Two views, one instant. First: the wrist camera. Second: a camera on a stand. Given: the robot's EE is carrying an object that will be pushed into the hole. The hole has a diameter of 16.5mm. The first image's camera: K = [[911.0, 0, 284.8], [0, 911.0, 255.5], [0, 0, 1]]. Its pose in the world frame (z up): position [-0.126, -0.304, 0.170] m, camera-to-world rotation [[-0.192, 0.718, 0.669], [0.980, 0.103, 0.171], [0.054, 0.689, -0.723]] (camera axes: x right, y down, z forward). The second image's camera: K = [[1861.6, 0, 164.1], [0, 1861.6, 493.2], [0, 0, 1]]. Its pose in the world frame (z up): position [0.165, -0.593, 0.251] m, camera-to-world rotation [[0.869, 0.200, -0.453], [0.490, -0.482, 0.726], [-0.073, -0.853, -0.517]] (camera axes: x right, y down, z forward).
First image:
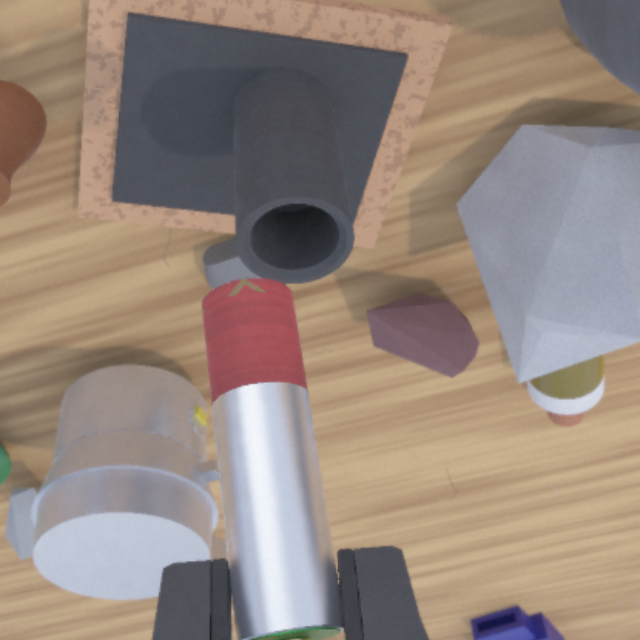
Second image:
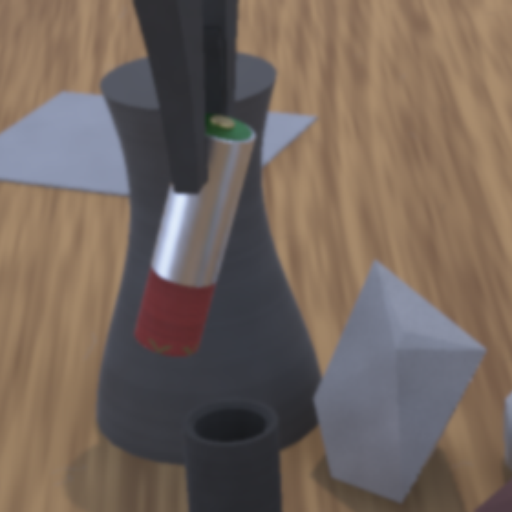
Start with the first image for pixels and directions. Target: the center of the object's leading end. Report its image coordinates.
x=247, y=298
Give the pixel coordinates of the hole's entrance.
x=295, y=242
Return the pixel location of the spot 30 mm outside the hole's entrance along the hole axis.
x=307, y=369
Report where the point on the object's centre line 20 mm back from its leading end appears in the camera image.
x=263, y=419
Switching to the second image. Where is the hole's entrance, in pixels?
x=230, y=421
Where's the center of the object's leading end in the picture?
x=166, y=341
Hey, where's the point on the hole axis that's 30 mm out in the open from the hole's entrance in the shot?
x=222, y=300
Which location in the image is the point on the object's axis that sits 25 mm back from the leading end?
x=192, y=237
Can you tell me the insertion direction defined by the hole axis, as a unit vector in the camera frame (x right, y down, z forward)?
[0.07, 0.85, 0.52]
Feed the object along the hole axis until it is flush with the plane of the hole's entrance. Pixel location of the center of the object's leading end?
x=173, y=436
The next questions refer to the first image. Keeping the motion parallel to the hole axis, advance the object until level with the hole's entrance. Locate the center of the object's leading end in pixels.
x=243, y=200
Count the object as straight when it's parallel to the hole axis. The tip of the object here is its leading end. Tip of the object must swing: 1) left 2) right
2
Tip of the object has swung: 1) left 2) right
1
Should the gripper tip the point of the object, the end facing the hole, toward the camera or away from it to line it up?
Away from it
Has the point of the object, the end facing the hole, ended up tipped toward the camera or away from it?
Toward the camera
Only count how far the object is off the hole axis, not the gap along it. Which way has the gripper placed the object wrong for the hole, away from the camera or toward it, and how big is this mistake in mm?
Toward the camera, 10.7 mm.
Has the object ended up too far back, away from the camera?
No
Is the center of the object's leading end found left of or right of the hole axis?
Left
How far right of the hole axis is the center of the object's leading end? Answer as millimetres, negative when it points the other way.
-8.8
